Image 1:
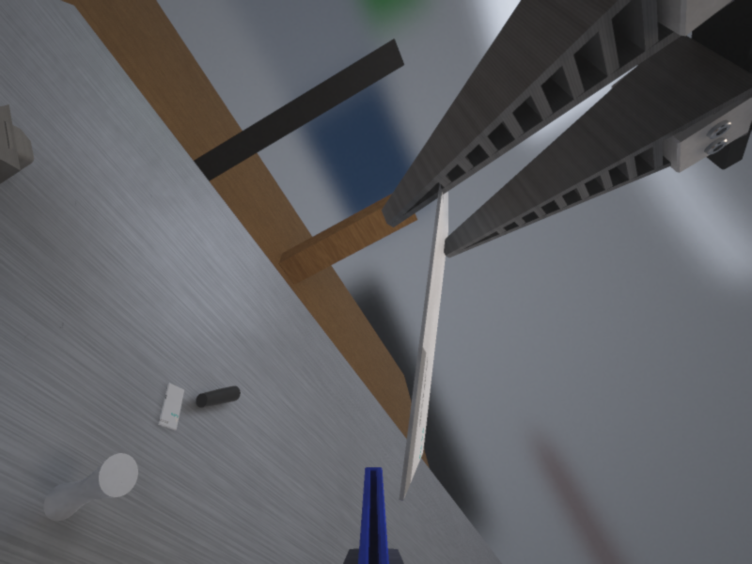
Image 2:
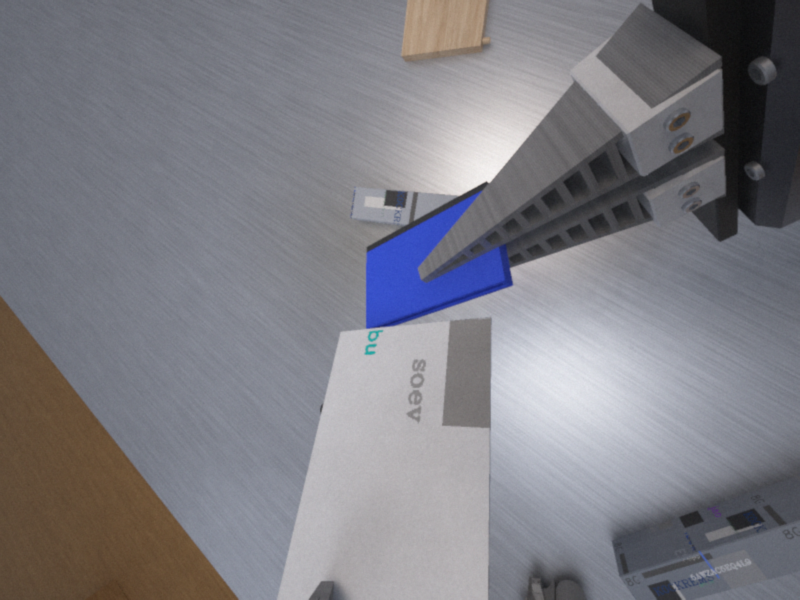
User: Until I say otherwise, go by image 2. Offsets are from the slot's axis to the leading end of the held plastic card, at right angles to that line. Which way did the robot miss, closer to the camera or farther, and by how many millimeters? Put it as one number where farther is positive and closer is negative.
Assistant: -8.0 mm

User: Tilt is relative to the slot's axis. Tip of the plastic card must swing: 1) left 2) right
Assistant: 1

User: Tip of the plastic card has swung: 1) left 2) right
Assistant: 2

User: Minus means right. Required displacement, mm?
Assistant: -7.9 mm

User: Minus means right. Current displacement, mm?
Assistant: 7.9 mm

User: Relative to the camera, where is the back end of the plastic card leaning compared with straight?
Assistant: Toward the camera

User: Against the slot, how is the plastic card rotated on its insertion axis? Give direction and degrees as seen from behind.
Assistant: Clockwise 13°

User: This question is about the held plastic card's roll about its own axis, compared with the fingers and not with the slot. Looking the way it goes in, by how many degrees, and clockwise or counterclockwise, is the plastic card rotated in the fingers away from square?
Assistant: It's rotated 28° counterclockwise away from square.

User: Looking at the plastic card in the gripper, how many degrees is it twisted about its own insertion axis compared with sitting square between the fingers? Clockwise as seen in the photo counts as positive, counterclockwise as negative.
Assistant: -28°
